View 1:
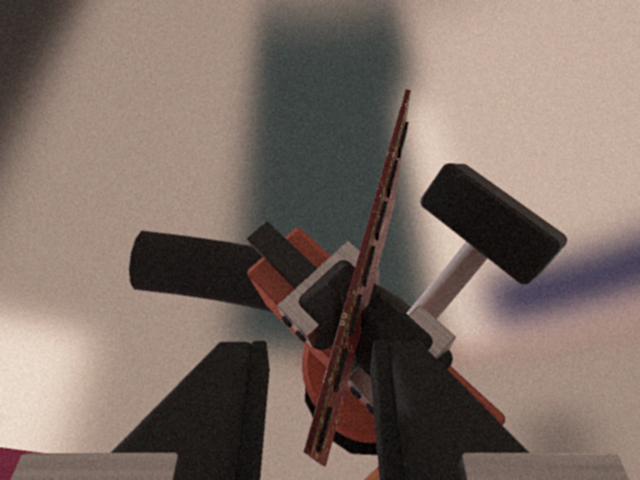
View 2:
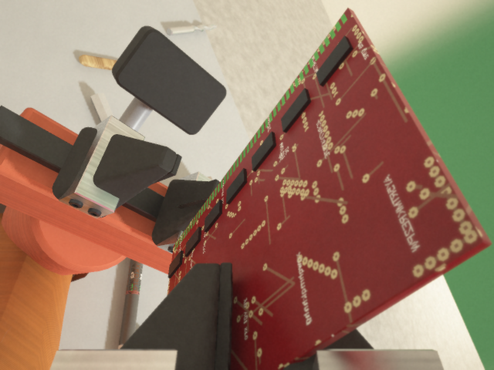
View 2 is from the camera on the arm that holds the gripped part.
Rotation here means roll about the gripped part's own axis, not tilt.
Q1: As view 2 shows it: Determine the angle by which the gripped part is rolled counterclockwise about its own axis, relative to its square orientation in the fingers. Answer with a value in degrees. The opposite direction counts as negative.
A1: -30.3

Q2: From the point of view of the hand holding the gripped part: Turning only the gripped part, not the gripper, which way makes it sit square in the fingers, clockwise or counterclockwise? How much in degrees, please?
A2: counterclockwise, 30.3°
